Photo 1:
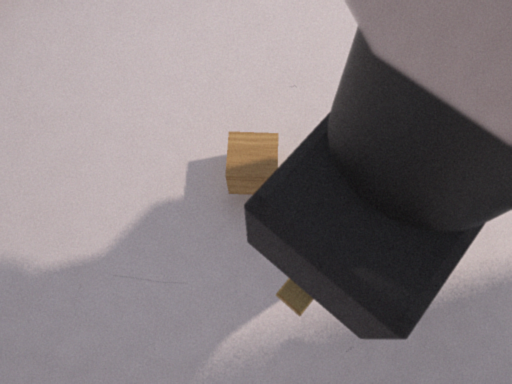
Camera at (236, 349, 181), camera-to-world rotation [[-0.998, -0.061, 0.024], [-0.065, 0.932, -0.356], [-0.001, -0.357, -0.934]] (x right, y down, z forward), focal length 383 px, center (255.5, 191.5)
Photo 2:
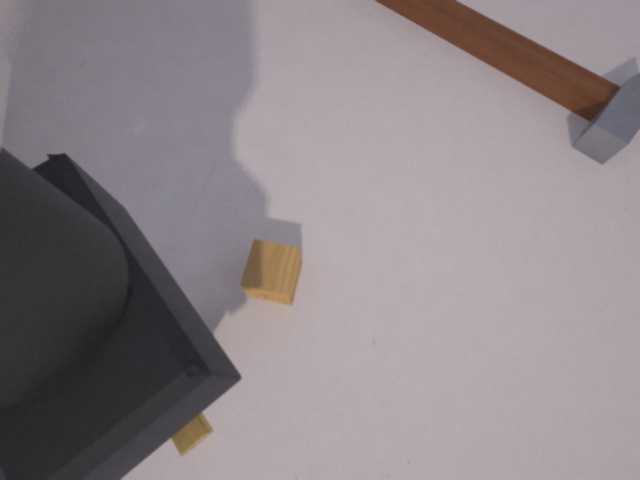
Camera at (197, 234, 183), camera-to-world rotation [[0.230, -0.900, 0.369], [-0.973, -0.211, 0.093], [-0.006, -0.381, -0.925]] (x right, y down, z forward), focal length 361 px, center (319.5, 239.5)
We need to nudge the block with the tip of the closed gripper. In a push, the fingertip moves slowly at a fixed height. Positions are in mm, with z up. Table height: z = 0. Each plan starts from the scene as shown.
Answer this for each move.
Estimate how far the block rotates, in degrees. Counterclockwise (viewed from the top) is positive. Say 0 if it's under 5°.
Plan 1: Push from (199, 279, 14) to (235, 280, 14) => -41
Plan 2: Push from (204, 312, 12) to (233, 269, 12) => 26
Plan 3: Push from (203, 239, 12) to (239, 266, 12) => 28
